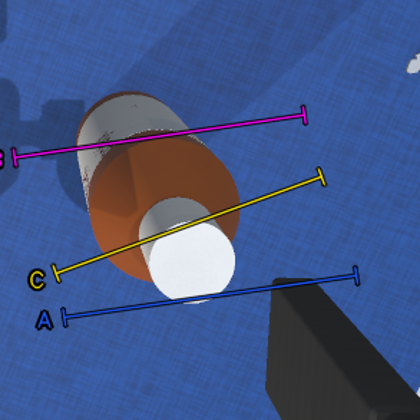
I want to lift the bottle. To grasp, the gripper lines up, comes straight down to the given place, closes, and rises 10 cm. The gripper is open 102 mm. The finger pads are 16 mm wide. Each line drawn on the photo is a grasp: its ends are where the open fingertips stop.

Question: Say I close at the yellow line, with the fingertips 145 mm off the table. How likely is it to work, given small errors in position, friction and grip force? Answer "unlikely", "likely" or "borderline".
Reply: likely
